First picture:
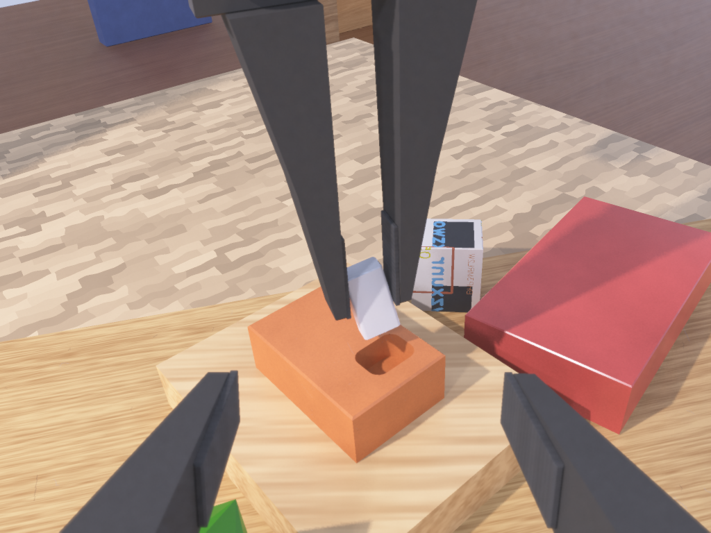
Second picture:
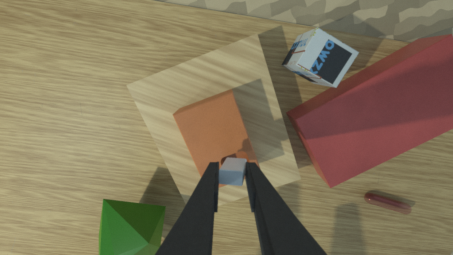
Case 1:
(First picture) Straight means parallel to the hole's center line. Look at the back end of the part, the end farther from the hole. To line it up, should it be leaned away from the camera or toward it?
Toward it
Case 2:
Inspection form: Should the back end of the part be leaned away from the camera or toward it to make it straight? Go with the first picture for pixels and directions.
The back end should be leaned 5° toward the camera.
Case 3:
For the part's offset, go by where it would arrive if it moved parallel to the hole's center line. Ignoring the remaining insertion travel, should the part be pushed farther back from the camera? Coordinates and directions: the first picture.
No.
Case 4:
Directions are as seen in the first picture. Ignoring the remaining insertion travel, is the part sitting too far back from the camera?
Yes.
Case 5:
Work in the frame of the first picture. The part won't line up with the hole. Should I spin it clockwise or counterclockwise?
Spin it 21° counterclockwise.
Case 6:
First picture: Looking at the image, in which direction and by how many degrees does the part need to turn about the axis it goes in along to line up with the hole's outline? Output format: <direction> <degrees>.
counterclockwise 21
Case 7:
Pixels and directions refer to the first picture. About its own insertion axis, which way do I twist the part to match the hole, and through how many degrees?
Counterclockwise, through 21 degrees.
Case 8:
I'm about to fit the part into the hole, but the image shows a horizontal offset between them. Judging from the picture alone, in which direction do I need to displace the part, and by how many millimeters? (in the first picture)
Right, 1.5 mm.
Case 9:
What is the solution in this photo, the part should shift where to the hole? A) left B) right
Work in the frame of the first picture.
B
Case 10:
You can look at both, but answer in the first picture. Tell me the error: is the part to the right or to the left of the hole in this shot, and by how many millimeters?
To the left, 1.5 millimeters
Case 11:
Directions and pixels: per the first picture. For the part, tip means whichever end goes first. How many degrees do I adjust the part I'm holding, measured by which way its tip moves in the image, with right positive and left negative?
-13°
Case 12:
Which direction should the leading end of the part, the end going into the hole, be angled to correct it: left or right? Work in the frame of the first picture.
left
